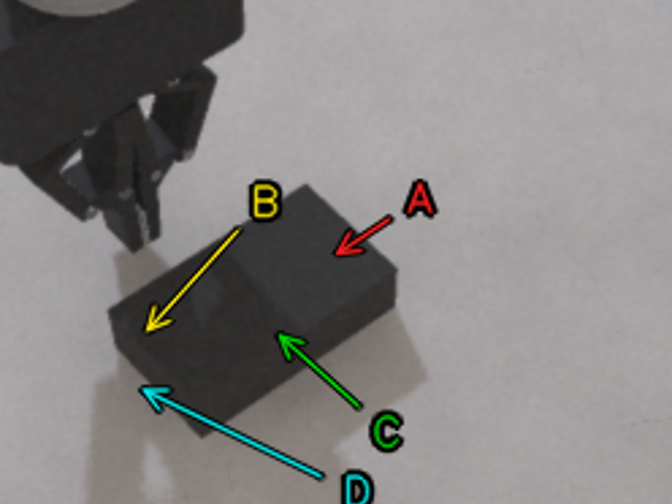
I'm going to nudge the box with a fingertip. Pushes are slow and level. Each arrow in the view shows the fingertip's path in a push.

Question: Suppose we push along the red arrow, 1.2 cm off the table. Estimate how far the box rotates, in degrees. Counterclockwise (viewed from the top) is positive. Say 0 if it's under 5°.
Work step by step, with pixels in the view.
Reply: The push goes from (389, 219) to (337, 253).
In the view, it goes mostly left.
The center of mass is at (255, 308).
The push's line passes through the center of mass.
Pushing left, through the center of mass, slides it with almost no turn.
Answer: 0
